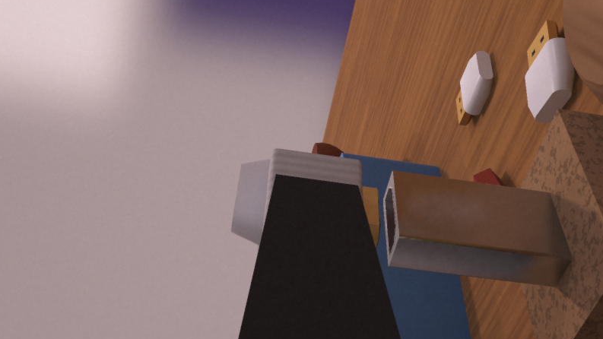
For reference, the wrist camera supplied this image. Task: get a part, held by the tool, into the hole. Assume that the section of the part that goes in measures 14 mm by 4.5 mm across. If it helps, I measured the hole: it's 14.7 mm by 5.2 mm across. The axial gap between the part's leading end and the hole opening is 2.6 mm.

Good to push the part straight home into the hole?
Yes. It's lined up and straight, so push it straight in.
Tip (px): (377, 215)
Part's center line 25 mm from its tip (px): (242, 197)
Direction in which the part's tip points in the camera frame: [0.98, 0.14, 0.11]
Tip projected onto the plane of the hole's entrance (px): (390, 217)
